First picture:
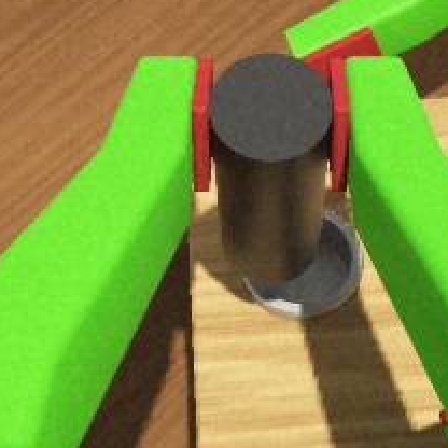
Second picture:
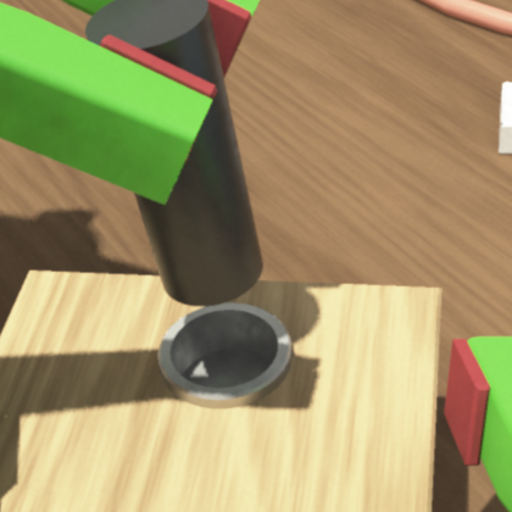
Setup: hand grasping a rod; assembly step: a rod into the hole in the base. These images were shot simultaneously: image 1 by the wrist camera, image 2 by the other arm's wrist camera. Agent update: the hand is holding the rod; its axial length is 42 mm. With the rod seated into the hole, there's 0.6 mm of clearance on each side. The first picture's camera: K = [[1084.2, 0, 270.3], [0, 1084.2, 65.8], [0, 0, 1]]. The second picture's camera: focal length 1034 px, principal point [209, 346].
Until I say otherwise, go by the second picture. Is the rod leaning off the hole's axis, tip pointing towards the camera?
Yes
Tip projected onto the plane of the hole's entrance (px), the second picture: [219, 322]
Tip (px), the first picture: [270, 237]
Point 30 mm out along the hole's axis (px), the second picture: [201, 193]
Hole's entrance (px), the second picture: [223, 347]
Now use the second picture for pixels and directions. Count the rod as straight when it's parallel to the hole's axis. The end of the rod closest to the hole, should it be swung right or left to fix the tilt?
It should be swung left.
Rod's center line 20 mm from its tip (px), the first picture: [270, 182]
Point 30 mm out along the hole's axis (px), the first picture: [306, 162]
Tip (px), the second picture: [212, 271]
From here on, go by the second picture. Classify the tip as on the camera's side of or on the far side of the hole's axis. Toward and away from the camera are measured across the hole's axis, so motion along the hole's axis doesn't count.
Far side
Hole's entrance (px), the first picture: [301, 257]
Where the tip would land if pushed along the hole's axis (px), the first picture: [270, 268]
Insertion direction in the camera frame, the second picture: [0.11, 0.69, 0.71]
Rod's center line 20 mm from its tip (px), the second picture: [184, 163]
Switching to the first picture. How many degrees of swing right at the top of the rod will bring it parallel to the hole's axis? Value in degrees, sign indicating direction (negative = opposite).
0
